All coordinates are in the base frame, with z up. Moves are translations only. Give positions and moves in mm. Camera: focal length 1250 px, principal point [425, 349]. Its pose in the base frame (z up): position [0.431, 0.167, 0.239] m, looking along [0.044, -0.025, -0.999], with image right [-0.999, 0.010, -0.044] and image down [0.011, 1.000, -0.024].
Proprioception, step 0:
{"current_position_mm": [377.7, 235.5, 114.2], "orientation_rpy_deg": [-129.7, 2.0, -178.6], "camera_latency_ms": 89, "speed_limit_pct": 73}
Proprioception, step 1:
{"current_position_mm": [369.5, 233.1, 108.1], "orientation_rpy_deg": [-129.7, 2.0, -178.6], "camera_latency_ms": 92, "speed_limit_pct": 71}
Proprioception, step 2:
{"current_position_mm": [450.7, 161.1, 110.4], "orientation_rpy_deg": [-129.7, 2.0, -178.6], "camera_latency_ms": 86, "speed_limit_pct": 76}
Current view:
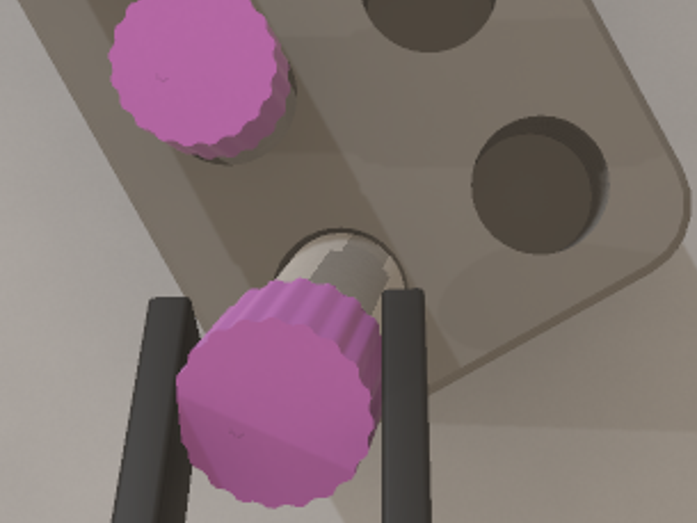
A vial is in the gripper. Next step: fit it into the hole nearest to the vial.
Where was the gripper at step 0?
[377.7, 235.5, 114.2]

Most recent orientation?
[-129.7, 2.0, -178.6]

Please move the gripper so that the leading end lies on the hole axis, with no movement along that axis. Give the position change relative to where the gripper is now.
[1.4, 0.8, 0.0]

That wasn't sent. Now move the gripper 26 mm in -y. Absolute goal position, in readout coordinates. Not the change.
[450.7, 135.1, 110.4]
